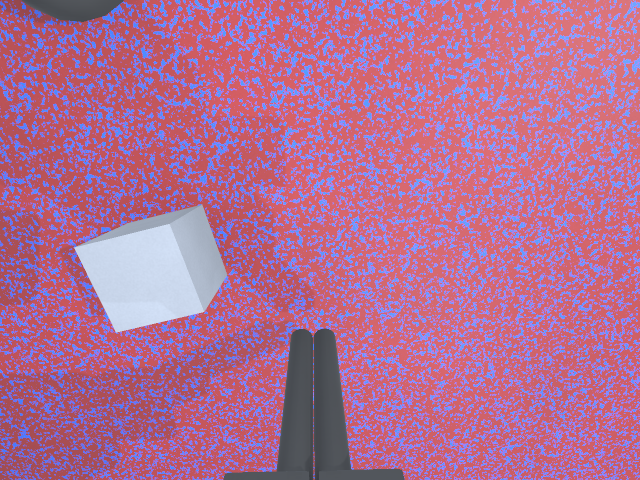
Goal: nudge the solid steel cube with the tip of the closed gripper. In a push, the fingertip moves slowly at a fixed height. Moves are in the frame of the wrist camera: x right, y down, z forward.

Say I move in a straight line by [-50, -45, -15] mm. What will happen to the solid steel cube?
It slides, and turns counterclockwise by about 20° (seen from above).
